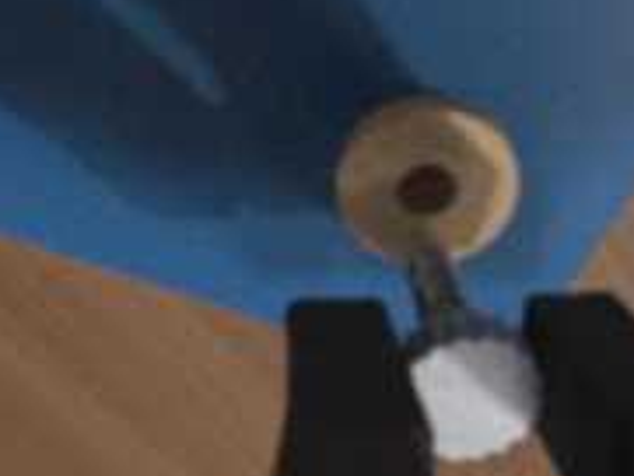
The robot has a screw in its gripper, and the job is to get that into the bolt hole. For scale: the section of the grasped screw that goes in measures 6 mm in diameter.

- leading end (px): (428, 263)
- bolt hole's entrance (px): (427, 190)
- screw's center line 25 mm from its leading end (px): (466, 390)
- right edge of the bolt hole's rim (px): (458, 186)
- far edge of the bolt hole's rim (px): (430, 216)
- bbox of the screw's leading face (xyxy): [403, 240, 453, 285]
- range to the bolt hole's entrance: 13.9 cm
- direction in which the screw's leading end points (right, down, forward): [-0.10, -0.53, 0.84]
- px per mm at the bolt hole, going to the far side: 7.6
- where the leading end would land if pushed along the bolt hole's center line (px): (427, 252)
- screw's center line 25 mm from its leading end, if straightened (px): (446, 409)
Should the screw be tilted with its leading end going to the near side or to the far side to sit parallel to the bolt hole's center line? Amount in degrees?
near side, 5°
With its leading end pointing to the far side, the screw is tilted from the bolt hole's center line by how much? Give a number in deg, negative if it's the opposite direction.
5
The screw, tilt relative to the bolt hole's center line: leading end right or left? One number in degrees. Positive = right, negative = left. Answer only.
-5
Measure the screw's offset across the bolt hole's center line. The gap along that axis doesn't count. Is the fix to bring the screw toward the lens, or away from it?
Toward the lens, 8 mm.
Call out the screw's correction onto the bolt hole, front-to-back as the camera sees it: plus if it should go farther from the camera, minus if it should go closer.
-8 mm
